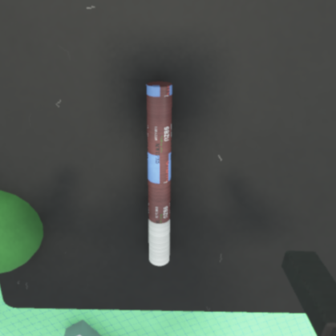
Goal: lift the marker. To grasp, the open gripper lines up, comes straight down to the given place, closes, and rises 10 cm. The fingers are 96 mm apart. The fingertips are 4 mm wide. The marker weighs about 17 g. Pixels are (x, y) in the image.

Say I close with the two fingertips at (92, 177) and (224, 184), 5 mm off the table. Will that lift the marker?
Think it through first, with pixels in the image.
Way in: clear.
The fingers overlap it by 11 mm from their tips.
Width at the pads: 15 mm
Once gripped, the pads press on it head-on.
Weight: about 17 g
Center of mass: (159, 182), 1 mm horizontally from the middle of where it's gripped
The pads can hold that.
Answer: Yes.
